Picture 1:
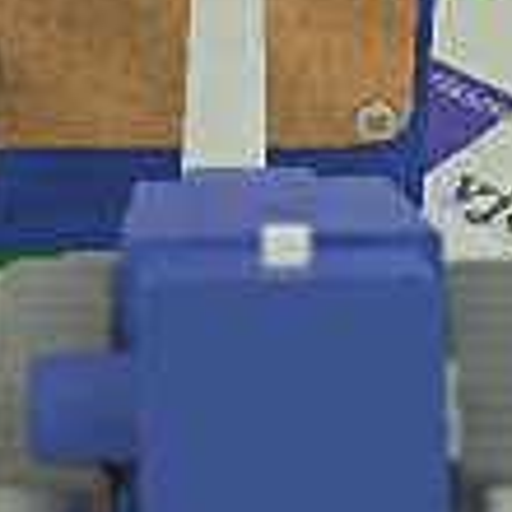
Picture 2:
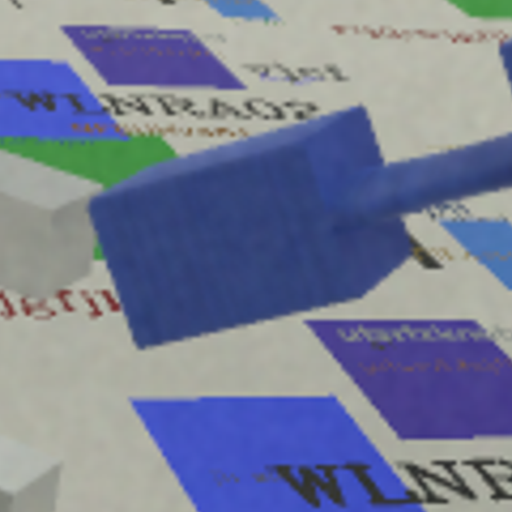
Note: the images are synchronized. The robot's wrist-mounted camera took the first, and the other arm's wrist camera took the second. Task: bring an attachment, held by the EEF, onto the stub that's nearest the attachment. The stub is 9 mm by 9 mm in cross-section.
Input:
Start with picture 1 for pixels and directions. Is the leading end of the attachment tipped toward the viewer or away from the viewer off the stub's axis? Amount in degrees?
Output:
31° away
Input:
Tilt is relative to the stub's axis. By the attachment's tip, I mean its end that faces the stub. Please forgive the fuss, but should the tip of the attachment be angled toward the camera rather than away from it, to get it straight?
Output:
Yes
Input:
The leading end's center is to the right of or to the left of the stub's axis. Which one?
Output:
Right
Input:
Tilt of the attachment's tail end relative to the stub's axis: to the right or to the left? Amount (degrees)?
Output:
1° right
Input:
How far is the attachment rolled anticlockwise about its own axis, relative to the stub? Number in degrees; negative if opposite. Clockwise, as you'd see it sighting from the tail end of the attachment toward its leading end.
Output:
0
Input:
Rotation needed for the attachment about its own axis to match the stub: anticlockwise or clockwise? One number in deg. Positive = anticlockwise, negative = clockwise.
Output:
0
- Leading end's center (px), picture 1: (249, 234)
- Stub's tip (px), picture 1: (224, 199)
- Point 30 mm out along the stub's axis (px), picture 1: (220, 387)
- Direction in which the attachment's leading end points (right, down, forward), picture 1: [-0.05, -0.11, 0.99]
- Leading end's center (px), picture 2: (145, 255)
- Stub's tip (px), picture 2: (72, 243)
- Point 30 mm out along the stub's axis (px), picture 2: (370, 351)
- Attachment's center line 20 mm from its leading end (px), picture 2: (338, 205)
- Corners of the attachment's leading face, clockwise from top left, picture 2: (82, 201), (155, 162), (204, 305), (135, 353)
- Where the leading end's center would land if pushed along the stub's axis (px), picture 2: (87, 234)
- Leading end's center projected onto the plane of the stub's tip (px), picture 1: (249, 198)
